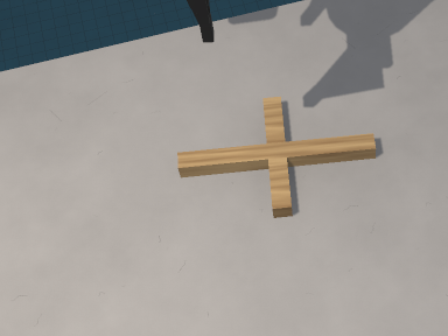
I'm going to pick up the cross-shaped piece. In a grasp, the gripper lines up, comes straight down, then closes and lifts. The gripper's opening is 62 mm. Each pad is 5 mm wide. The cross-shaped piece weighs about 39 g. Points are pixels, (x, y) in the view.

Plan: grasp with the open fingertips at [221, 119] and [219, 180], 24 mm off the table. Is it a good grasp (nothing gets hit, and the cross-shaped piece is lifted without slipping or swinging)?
No
